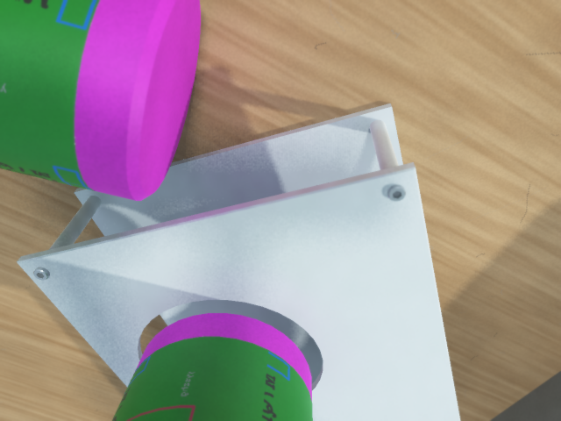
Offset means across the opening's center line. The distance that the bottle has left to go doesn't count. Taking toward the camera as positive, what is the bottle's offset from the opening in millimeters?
4.1 mm

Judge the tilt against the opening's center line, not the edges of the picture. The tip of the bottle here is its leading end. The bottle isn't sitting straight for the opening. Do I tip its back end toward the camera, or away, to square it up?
Away
